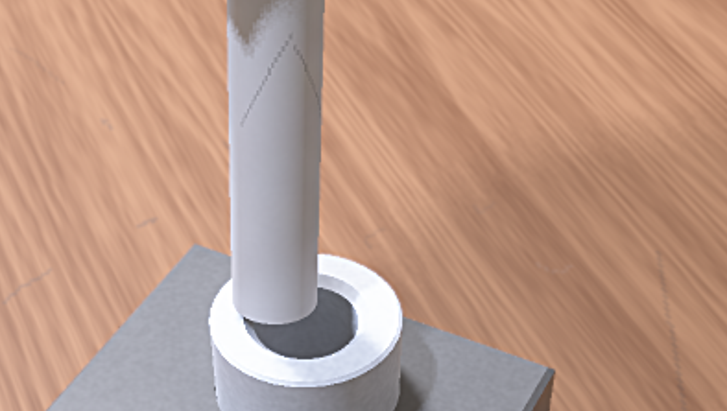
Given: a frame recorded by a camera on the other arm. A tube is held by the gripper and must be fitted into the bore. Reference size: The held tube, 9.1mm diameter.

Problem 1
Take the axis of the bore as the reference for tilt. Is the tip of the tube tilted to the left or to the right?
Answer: The tip is tilted to the left.

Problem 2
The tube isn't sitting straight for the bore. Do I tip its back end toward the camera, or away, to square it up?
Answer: Toward

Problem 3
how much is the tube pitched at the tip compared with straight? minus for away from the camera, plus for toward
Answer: +9°

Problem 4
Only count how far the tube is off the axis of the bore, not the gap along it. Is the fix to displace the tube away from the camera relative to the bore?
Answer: No

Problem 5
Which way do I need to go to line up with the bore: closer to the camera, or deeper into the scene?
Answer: Closer to the camera.

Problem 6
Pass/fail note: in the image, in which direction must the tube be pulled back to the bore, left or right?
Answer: Right

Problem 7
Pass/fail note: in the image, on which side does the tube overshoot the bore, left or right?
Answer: Left

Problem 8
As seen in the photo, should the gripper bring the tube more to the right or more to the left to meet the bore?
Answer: It should bring it more to the right.
